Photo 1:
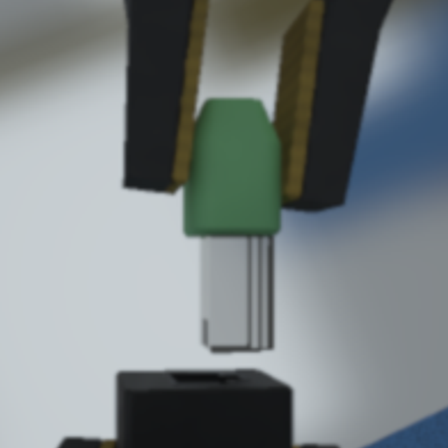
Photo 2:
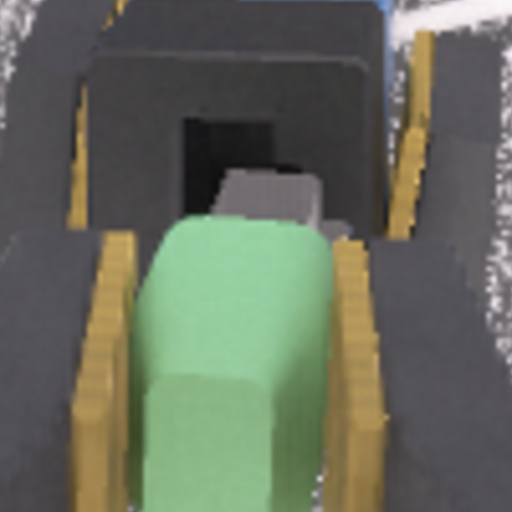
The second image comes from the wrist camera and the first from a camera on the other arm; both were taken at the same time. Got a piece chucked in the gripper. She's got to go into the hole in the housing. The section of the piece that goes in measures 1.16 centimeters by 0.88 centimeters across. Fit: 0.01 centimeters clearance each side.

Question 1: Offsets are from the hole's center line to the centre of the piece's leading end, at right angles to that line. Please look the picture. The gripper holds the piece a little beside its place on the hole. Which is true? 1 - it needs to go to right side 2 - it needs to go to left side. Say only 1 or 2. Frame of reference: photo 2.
2
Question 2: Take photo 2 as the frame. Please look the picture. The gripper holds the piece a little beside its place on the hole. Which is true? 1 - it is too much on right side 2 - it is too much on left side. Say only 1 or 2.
1
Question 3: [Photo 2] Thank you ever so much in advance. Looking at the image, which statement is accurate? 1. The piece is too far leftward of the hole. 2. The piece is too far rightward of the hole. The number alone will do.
2
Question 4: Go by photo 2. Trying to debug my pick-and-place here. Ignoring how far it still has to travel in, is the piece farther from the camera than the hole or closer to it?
Farther
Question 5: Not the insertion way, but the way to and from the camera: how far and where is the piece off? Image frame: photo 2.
0.9 mm too far from the camera
